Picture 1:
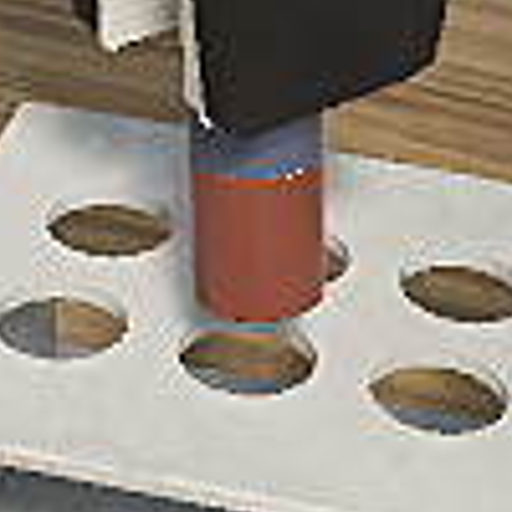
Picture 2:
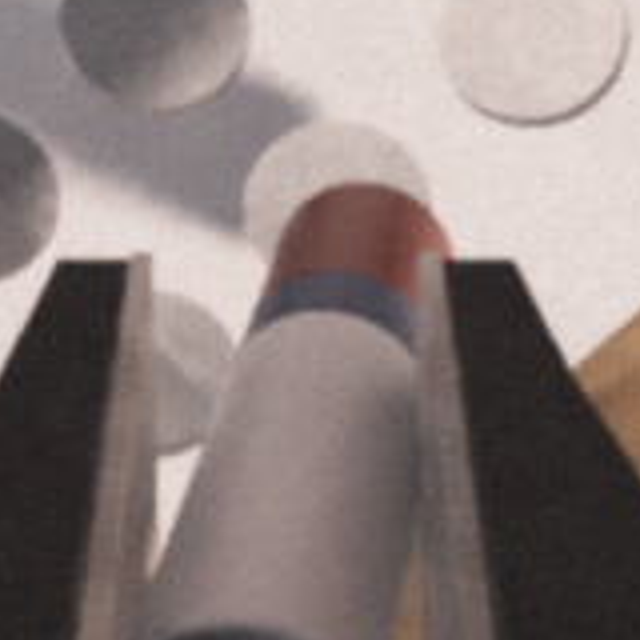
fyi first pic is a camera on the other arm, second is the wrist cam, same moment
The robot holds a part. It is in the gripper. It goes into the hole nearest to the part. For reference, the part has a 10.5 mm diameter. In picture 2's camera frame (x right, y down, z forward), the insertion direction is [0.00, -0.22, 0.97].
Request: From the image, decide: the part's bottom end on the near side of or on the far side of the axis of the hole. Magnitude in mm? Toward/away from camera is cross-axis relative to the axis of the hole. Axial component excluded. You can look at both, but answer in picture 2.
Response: far side, 0.6 mm
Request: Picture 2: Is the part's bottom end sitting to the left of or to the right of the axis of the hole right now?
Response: right
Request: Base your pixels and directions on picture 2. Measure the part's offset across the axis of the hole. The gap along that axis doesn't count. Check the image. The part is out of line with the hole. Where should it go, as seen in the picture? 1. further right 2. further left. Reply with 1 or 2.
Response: 2
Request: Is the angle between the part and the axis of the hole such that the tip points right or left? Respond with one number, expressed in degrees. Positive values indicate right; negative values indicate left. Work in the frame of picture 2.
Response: 9
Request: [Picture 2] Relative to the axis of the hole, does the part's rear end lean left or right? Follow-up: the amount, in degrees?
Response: left, 9 deg
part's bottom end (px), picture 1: (259, 295)
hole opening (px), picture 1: (247, 353)
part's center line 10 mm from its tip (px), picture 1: (256, 181)
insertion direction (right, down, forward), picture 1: [-0.02, 0.75, 0.66]
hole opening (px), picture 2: (337, 209)
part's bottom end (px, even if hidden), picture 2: (366, 263)
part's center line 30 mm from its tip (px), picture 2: (290, 543)
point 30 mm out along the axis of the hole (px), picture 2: (352, 454)
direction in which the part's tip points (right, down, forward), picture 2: [0.15, -0.23, 0.96]
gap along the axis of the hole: 6.9 mm
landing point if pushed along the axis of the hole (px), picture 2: (362, 216)
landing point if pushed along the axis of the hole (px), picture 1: (253, 365)
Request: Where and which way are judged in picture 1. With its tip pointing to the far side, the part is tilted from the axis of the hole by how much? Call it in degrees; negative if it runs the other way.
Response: -6
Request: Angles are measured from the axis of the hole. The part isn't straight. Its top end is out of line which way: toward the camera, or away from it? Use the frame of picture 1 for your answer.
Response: away
